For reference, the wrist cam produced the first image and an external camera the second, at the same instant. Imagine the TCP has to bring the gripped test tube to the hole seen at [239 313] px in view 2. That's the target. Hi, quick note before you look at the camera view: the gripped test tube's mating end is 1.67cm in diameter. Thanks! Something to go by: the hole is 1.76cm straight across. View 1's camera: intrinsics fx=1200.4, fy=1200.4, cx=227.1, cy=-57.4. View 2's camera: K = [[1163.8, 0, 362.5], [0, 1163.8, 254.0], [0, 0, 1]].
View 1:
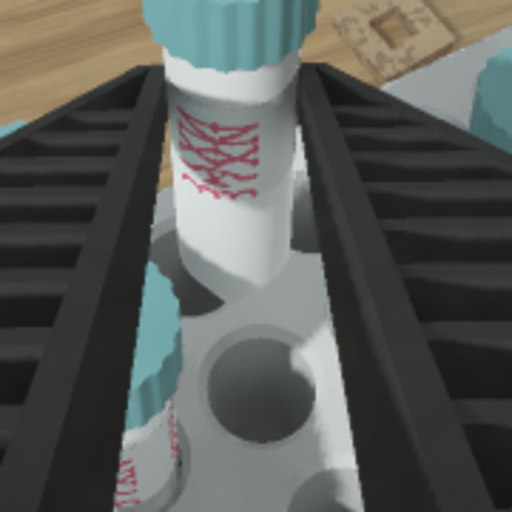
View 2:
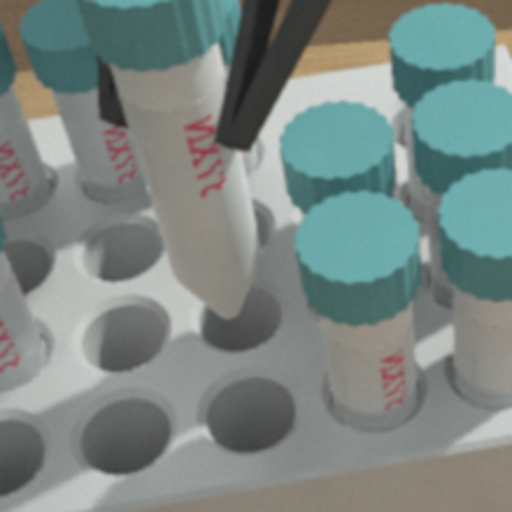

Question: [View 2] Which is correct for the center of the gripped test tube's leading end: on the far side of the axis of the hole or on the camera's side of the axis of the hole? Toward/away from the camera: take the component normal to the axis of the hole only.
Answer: camera's side
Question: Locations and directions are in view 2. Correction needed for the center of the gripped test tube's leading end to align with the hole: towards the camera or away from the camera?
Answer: away
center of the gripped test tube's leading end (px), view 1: (235, 293)
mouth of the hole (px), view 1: (261, 384)
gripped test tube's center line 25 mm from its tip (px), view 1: (233, 204)
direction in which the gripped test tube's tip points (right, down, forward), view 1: [0.01, 0.71, 0.70]
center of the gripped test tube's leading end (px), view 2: (229, 310)
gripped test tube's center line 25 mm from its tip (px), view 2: (206, 221)
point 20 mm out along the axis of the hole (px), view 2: (223, 248)
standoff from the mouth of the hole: 13.0 mm
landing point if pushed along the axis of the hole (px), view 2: (239, 350)
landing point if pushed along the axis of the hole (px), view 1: (235, 332)
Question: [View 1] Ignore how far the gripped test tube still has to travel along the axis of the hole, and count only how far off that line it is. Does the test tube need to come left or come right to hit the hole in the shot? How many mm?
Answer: Right, 4.2 mm
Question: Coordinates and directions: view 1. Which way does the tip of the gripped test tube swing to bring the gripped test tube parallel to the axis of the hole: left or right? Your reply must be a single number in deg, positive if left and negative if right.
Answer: 0
